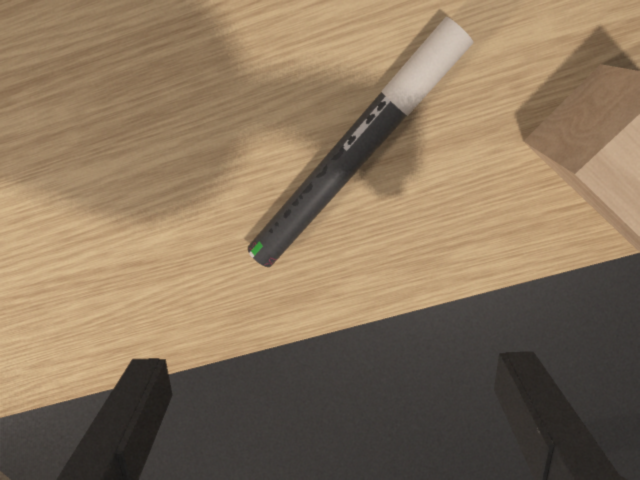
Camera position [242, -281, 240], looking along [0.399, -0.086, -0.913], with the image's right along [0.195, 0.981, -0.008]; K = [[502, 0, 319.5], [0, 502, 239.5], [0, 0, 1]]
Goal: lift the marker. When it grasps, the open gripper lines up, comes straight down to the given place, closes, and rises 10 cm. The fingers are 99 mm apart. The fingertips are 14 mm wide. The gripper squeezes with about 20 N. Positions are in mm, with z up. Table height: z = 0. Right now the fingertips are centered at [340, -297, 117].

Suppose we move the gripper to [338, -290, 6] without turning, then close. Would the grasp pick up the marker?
Yes

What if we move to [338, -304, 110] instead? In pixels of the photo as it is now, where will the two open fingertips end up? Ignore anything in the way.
[156, 360] and [468, 355]

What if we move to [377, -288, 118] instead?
[232, 462] and [532, 458]

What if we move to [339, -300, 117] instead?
[162, 377] and [488, 372]

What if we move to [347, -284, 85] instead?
[236, 329] and [507, 324]
